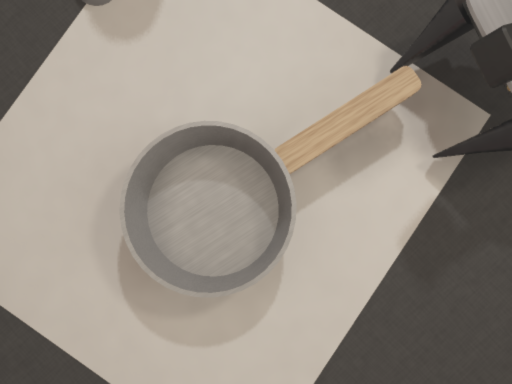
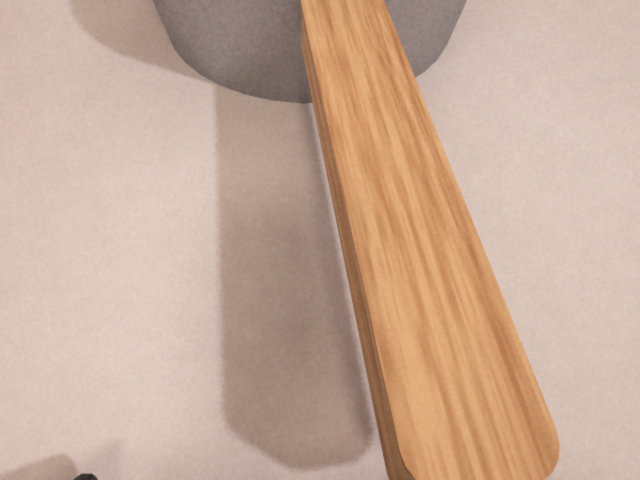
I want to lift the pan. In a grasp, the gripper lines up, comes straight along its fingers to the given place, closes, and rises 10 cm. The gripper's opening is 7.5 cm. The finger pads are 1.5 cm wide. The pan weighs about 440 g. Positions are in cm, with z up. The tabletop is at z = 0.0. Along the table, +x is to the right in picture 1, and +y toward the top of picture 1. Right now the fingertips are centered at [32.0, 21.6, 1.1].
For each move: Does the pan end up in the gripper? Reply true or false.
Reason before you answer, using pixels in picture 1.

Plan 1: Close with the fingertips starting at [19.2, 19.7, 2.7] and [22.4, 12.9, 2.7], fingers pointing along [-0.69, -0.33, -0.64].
Open fingertips: [258, 132] and [299, 218]
Their height above the table: 2.7 cm
Way in: clear.
The fingers overlap it by 3.3 cm from their tips.
Width at the pads: 4.1 cm
Once gripped, the pads press on it head-on.
Weight: about 440 g
Center of mass: [221, 202]
The pads can hold that.
Answer: true
